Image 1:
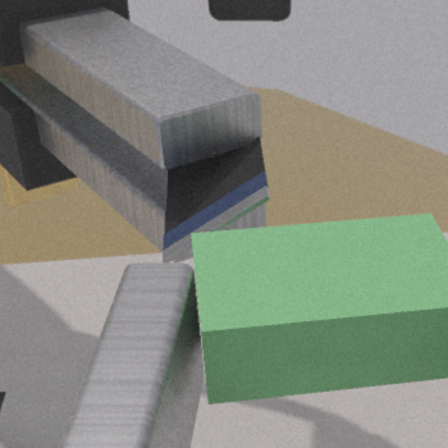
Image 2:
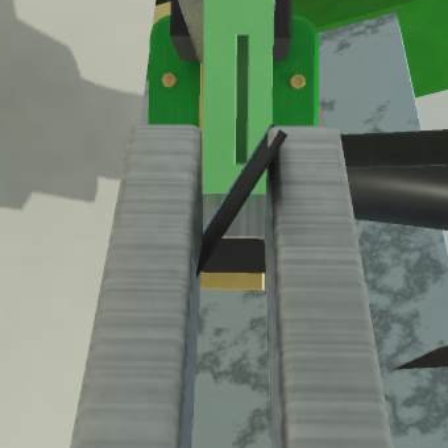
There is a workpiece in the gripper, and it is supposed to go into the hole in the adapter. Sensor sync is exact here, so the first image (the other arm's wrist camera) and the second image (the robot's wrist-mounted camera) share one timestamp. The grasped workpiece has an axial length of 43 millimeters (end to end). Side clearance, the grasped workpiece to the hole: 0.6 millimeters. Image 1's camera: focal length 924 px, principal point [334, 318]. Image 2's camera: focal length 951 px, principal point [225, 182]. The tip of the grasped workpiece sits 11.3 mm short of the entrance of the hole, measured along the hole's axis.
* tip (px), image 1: [215, 231]
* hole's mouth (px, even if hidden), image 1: [299, 253]
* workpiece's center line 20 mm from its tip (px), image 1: [213, 181]
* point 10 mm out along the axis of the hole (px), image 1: [291, 226]
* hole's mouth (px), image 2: [241, 100]
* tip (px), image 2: [238, 179]
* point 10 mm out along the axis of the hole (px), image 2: [241, 103]
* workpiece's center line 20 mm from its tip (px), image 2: [239, 190]
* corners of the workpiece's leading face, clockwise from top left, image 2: [270, 123], [275, 126], [206, 233], [202, 231]
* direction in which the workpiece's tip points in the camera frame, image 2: [0.01, -0.09, 1.00]
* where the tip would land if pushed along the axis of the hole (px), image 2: [239, 171]
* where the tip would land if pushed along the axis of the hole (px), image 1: [220, 262]

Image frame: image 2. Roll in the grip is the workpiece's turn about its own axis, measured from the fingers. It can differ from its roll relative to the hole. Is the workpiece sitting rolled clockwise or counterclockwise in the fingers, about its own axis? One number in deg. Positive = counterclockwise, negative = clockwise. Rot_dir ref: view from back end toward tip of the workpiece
-32

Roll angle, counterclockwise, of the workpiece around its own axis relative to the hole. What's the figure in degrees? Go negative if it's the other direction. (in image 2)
-32

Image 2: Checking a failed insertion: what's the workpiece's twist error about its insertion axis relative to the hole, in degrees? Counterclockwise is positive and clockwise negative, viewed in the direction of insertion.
-32°

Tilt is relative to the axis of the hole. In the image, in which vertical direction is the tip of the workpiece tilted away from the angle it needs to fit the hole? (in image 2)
Down

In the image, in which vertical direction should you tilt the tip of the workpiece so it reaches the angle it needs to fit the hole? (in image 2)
Up

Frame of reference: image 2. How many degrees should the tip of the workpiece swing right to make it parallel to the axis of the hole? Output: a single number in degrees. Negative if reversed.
1

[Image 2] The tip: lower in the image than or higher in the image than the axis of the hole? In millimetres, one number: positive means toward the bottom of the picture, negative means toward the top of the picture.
13.5

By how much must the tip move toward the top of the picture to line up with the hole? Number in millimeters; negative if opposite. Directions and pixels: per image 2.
13.5
